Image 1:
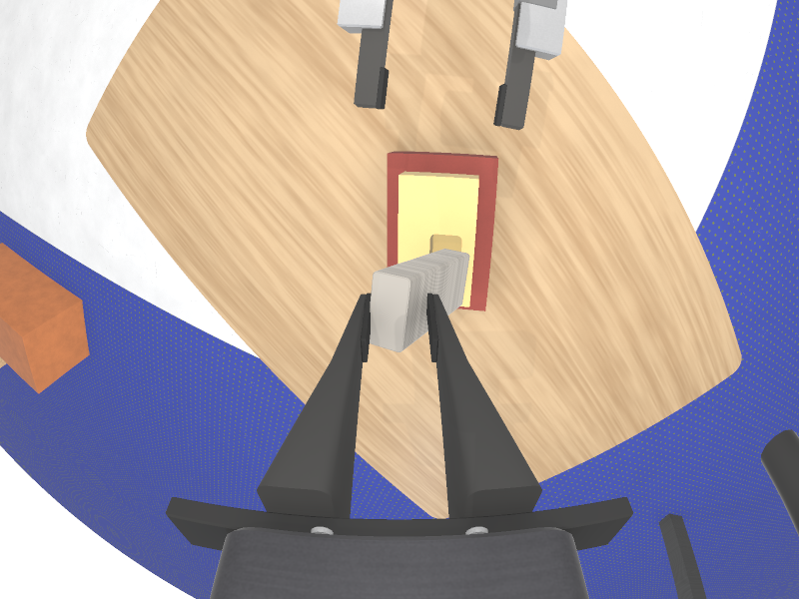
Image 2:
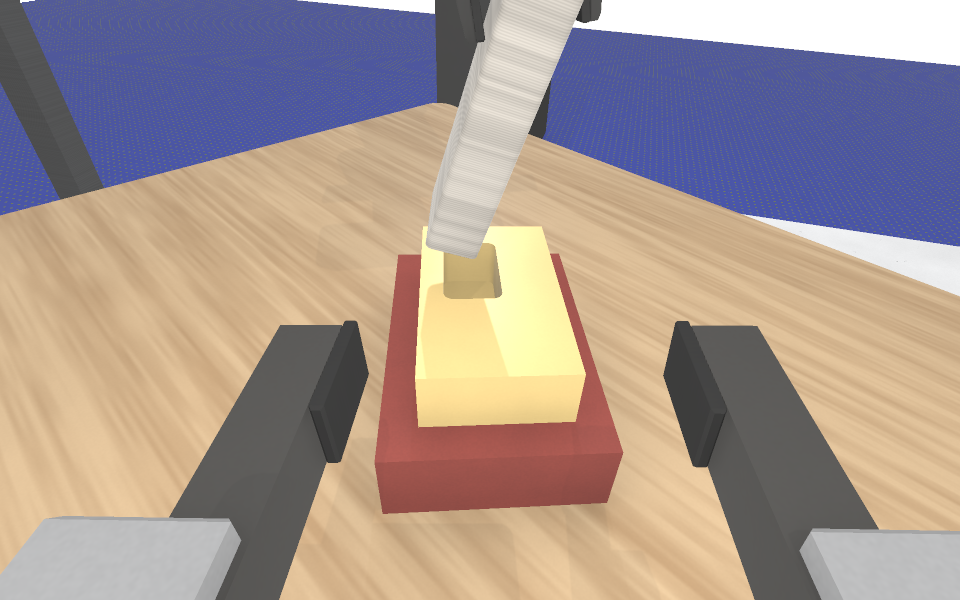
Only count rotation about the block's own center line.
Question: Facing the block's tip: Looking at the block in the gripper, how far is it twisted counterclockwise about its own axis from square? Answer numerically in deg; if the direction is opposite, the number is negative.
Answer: 7
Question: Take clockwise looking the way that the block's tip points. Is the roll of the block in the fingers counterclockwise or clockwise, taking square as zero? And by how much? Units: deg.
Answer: clockwise, 7°
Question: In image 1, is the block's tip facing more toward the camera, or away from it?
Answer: away
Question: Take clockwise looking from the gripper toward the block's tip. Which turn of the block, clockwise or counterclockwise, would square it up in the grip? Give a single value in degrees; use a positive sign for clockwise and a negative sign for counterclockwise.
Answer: -7
